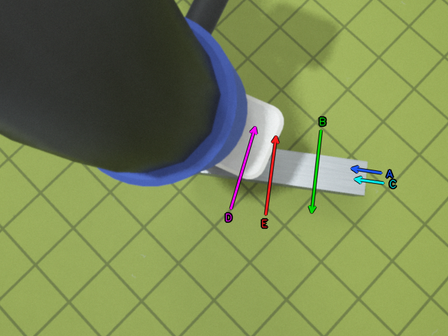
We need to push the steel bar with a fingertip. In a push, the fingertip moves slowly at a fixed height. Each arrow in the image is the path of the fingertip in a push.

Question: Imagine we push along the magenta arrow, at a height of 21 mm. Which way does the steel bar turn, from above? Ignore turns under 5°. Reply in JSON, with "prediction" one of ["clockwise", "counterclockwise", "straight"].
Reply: {"prediction": "clockwise"}

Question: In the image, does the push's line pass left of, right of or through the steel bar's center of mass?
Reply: Left of it

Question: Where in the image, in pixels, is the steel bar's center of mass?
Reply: (275, 167)

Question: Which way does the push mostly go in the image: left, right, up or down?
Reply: up
